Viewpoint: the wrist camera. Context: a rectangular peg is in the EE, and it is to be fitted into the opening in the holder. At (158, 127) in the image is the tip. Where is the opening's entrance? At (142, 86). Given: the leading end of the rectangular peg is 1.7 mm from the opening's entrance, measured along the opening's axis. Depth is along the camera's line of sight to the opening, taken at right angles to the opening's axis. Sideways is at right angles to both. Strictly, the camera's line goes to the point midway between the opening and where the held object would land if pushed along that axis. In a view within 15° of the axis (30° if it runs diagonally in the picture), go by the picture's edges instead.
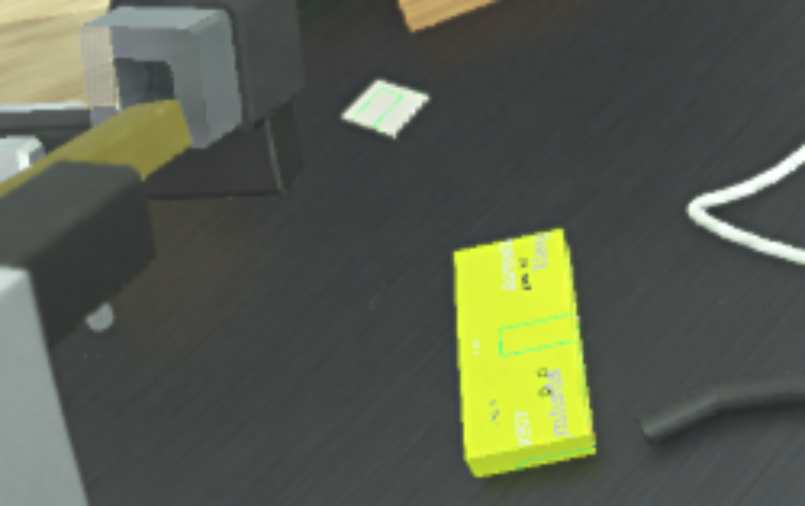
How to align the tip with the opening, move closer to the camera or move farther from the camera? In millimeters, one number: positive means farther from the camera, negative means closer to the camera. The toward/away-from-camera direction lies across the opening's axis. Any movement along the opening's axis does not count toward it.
+0.3

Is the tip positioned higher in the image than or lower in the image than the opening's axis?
Lower

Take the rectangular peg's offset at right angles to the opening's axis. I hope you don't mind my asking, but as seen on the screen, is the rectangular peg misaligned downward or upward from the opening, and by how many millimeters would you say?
Downward, 4.7 mm

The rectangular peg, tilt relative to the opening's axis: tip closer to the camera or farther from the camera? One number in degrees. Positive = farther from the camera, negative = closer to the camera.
-2.2

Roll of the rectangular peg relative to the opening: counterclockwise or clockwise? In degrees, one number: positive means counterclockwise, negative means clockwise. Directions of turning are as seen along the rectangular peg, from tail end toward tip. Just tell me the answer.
+11.2

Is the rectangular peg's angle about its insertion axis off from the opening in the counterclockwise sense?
Yes.

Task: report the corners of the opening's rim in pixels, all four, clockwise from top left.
(109, 60), (168, 62), (176, 113), (117, 110)

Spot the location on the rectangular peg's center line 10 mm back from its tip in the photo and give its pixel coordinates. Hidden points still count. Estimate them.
(110, 157)

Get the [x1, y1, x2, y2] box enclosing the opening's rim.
[109, 60, 176, 113]

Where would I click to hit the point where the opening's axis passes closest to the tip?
(134, 91)

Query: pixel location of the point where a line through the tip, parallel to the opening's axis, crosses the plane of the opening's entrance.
(166, 122)
